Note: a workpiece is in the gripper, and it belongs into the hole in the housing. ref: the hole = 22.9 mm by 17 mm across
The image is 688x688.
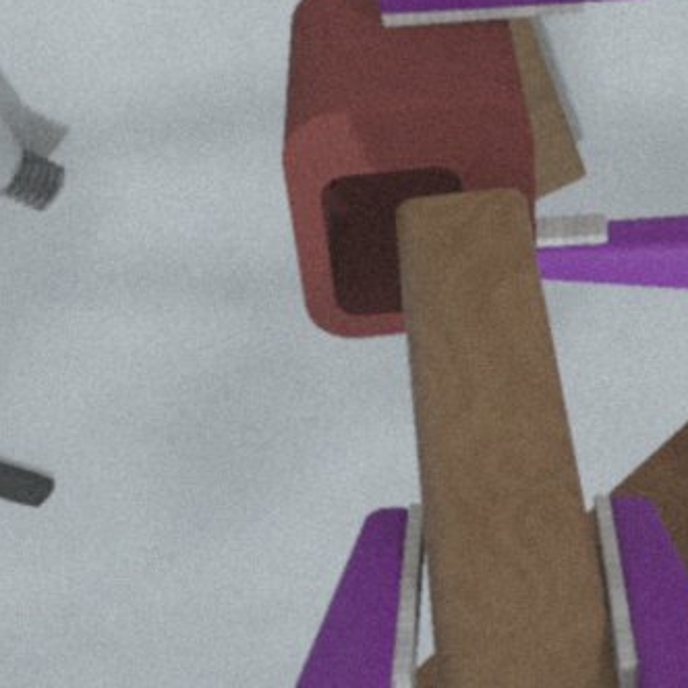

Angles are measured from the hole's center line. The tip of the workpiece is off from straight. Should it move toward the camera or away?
away
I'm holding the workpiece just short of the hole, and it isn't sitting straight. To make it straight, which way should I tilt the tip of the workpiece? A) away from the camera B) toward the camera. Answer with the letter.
A
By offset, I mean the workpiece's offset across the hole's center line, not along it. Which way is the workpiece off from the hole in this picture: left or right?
right
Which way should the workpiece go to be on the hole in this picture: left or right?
left
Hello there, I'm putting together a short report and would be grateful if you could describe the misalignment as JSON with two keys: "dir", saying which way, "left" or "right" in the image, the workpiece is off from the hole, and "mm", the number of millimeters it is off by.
{"dir": "right", "mm": 8}
